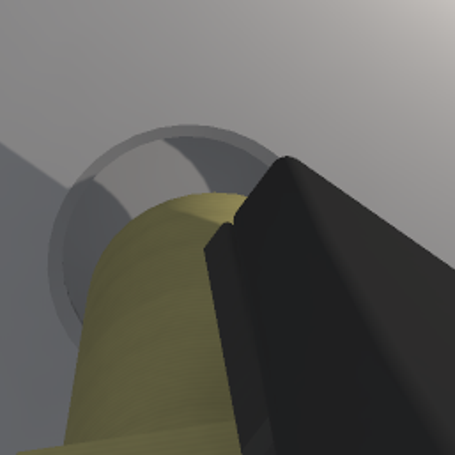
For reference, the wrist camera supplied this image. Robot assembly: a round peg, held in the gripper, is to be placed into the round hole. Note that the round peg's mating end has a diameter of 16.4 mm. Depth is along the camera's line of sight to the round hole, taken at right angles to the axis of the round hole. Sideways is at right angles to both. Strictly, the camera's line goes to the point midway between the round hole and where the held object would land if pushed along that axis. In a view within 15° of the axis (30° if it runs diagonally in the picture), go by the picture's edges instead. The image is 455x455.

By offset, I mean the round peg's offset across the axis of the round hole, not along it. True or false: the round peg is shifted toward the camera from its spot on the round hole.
False
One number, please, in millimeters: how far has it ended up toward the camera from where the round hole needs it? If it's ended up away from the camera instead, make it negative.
-0.7 mm
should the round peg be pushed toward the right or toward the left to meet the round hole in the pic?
toward the left
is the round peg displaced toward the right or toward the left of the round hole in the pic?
toward the right
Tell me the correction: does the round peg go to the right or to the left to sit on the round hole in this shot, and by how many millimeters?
To the left, 0.9 millimeters
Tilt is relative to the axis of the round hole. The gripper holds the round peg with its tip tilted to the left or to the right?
The tip is tilted to the right.
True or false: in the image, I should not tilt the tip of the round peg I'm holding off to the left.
False
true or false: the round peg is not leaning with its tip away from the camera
true
